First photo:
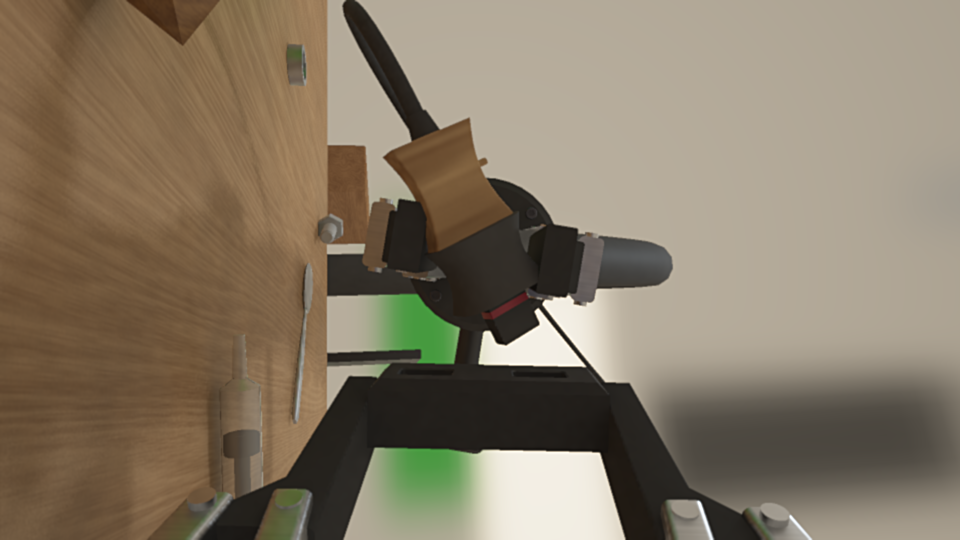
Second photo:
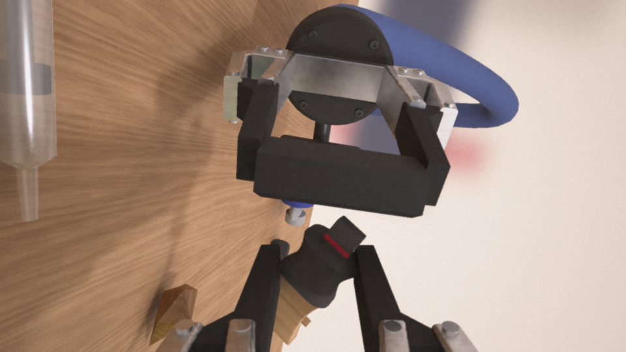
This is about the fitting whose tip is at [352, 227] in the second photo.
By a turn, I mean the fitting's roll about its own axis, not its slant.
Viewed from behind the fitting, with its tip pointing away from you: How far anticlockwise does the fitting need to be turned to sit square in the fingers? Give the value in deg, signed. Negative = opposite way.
-29

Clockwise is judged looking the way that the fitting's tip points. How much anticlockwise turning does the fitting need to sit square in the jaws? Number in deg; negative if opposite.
-29

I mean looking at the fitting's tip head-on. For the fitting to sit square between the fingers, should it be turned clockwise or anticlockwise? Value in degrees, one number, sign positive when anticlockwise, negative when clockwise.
29

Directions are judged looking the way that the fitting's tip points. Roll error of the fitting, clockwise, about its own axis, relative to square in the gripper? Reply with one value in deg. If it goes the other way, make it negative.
-29
